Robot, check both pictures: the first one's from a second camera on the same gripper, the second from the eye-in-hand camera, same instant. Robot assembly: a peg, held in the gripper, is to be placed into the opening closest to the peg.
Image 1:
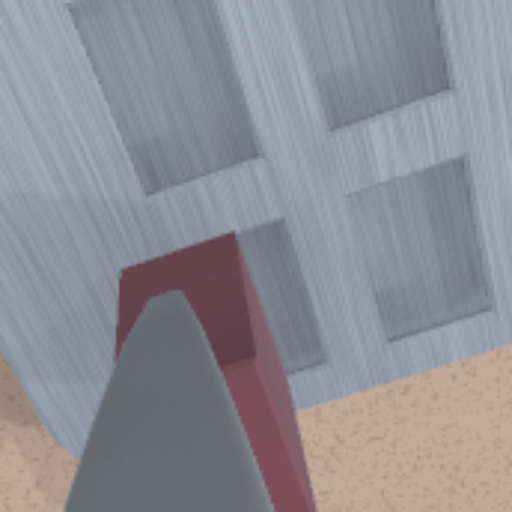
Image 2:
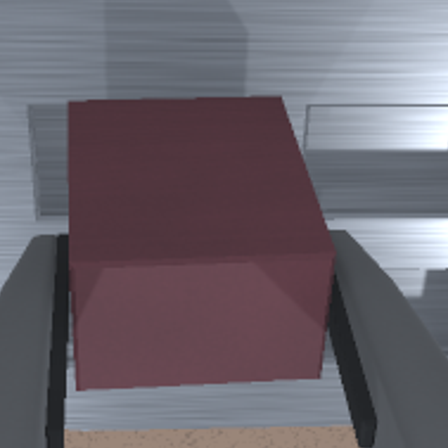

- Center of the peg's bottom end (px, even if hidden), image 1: [208, 328]
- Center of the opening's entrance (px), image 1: [252, 314]
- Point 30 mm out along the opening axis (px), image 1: [269, 398]
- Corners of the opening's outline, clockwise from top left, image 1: [170, 259], [281, 221], [327, 365], [227, 397]
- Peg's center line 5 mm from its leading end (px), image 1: [209, 340]
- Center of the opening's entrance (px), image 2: [134, 164]
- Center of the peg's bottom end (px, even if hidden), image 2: [174, 155]
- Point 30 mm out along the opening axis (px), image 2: [135, 259]
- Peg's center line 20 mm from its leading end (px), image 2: [184, 219]
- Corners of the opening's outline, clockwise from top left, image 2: [32, 108], [235, 108], [229, 216], [39, 217]
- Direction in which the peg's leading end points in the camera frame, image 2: [-0.11, -0.59, 0.80]
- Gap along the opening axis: 10.7 mm
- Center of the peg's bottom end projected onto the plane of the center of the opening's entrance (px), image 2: [172, 125]
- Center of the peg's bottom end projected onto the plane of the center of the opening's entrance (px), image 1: [204, 300]
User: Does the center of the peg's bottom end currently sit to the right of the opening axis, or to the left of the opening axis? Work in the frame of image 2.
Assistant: Right
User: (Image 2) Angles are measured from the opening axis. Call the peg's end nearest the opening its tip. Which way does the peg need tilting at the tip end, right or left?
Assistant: Right
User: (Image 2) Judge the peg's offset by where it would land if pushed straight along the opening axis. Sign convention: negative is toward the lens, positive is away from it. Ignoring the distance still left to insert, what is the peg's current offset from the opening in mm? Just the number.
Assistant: -8.0
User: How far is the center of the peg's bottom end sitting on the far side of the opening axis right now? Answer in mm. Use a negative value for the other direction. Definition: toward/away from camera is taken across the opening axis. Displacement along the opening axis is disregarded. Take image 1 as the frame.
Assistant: -5.2
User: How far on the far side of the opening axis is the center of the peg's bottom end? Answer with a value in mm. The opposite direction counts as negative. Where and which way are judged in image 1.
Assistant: -5.2
